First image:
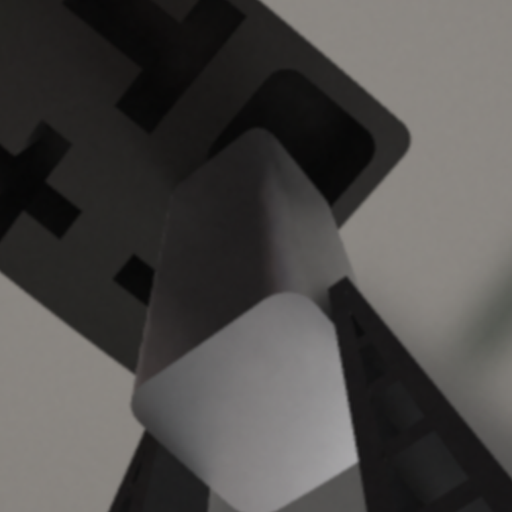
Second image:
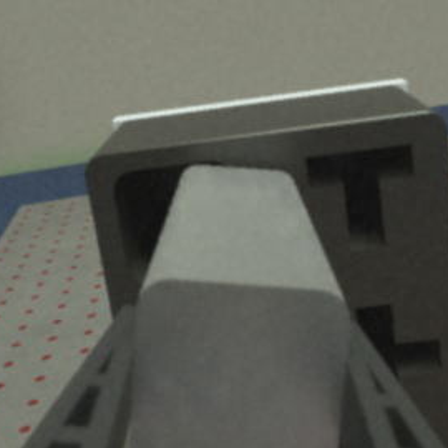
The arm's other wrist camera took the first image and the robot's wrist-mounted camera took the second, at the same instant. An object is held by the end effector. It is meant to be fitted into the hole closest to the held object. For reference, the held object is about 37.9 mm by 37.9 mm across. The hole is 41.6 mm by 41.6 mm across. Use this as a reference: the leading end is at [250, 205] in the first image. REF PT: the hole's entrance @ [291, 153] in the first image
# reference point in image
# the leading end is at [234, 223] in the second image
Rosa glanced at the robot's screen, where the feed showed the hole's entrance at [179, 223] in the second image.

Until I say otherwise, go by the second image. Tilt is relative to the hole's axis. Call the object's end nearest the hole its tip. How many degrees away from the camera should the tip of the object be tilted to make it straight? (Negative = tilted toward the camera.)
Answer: -4.6°
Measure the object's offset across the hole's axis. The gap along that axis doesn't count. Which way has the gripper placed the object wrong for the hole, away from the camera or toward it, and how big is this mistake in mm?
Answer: Toward the camera, 5.5 mm.
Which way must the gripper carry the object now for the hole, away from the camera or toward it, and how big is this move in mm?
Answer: Away from the camera, 5.5 mm.
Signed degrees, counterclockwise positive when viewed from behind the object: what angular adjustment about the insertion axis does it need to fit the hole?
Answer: +11.9
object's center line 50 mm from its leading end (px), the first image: [257, 277]
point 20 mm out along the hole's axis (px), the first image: [295, 168]
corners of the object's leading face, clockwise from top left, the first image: [162, 196], [261, 120], [336, 214], [240, 285]
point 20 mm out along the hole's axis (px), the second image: [173, 245]
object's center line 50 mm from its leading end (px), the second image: [235, 276]
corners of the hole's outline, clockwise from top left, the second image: [109, 173], [230, 157], [246, 272], [130, 286]
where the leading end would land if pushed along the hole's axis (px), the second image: [235, 217]
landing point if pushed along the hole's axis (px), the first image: [250, 200]
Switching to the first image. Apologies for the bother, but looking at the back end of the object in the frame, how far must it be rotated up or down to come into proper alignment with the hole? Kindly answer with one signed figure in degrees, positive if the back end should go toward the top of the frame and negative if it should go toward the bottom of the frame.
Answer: +4.1°
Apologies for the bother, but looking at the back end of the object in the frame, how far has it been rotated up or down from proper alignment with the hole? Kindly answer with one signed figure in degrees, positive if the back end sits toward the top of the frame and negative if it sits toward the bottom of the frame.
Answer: -4.1°
